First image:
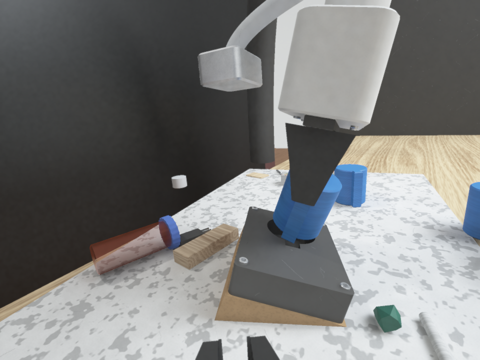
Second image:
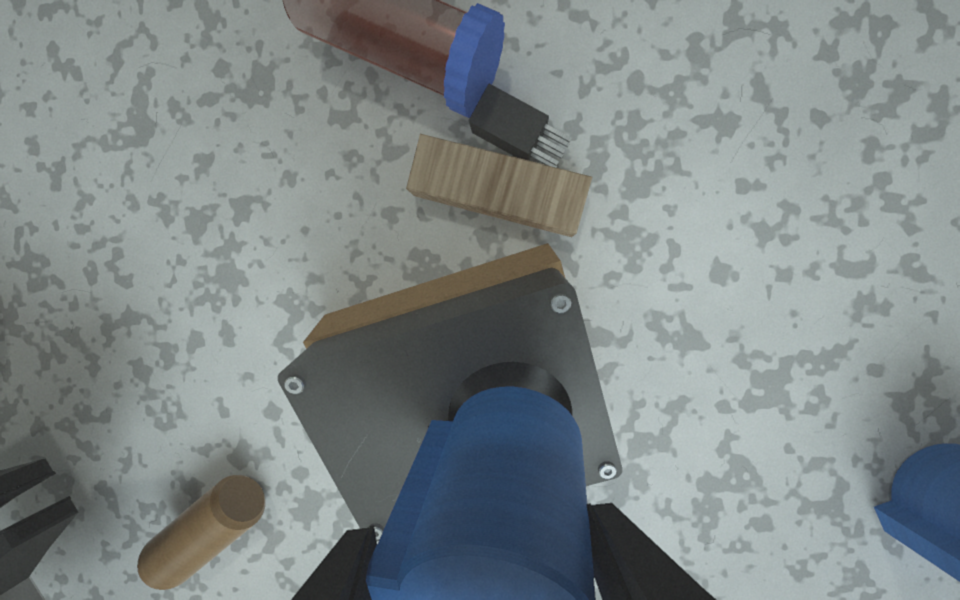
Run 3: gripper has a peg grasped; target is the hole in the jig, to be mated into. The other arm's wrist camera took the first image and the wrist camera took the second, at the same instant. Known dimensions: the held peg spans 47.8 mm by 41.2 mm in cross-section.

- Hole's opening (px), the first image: [291, 230]
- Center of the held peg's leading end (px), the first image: [295, 223]
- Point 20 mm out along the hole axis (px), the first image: [296, 209]
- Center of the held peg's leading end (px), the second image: [515, 436]
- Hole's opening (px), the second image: [510, 418]
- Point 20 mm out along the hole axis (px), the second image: [514, 461]
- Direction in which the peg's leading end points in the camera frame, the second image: [0.16, -0.40, 0.90]
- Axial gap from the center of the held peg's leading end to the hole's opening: 6.9 mm
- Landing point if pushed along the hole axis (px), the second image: [514, 423]
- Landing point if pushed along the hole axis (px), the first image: [293, 230]
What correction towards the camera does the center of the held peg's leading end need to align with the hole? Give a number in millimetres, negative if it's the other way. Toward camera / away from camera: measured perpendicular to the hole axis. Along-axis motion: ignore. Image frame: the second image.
2.2
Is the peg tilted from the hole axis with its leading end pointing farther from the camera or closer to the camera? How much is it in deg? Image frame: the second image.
Closer, 6°
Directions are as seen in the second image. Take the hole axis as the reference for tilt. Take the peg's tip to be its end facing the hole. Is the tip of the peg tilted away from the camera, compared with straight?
No
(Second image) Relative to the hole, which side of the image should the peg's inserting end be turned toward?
Left
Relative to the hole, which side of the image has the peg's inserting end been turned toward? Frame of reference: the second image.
Right
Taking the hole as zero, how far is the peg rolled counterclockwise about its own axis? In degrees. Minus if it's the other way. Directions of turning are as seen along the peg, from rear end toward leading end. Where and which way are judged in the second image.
-15
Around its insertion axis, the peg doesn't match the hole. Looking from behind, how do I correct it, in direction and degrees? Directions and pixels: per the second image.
Counter-clockwise by 15°
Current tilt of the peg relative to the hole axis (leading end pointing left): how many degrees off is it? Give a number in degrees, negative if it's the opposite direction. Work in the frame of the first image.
6
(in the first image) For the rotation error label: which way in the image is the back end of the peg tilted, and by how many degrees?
Right, 6°
